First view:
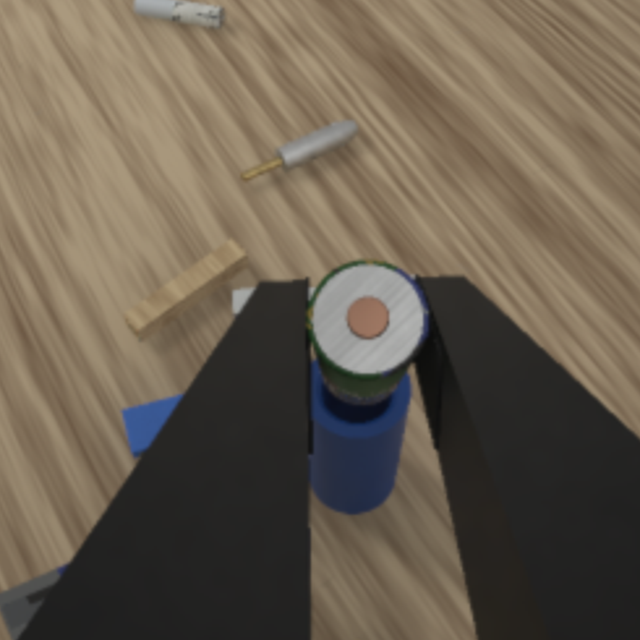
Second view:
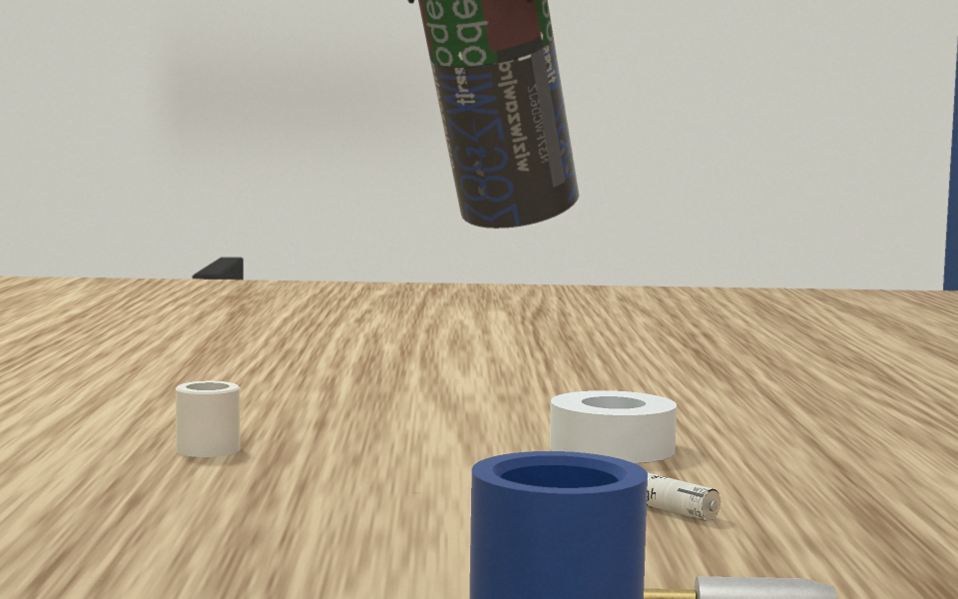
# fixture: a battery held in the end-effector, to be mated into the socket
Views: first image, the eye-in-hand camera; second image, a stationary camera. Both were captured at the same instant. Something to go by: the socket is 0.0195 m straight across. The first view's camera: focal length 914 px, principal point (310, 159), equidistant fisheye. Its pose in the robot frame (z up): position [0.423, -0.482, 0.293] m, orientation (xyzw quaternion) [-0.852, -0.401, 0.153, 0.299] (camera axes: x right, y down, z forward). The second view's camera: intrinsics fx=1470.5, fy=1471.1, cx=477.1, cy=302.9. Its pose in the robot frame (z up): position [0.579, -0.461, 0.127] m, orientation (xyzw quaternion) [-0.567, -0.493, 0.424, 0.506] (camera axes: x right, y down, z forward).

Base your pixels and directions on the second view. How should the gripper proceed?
Swing the battery's tail end 10 degrees right and 18 degrees away from the camera, pivoting on its lower end. Move the battery 7.2 mm right and 12.9 mm away from the camera. Then push it straight in.
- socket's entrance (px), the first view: (357, 388)
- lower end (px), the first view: (362, 363)
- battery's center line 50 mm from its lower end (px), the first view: (366, 332)
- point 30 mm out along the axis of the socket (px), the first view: (360, 335)
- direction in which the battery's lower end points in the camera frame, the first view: [0.04, 0.32, 0.95]
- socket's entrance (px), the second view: (559, 471)
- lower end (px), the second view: (520, 205)
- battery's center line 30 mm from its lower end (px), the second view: (485, 14)
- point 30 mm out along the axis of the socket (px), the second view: (564, 290)
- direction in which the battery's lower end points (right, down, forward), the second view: [0.18, 0.89, 0.41]
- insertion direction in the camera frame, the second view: [-0.02, 0.99, 0.13]
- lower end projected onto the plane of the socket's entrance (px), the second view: (514, 489)
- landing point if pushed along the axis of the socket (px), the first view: (357, 438)
